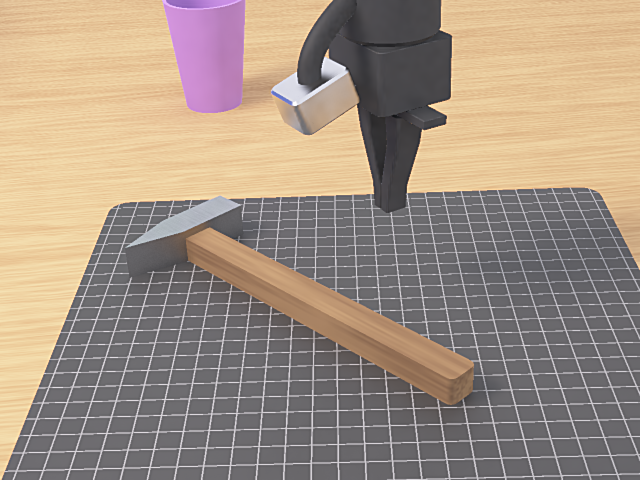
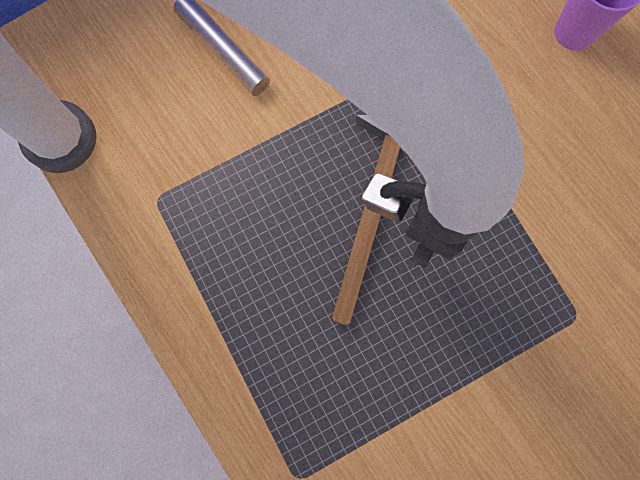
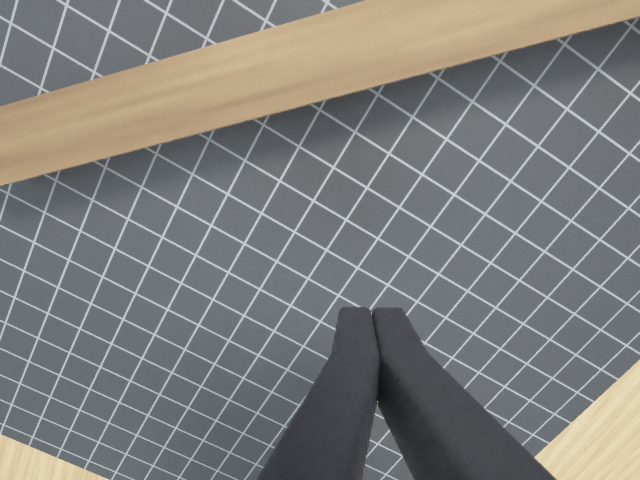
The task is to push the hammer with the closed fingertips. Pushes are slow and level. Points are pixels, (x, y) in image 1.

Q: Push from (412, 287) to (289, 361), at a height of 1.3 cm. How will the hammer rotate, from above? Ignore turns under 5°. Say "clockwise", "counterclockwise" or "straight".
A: clockwise
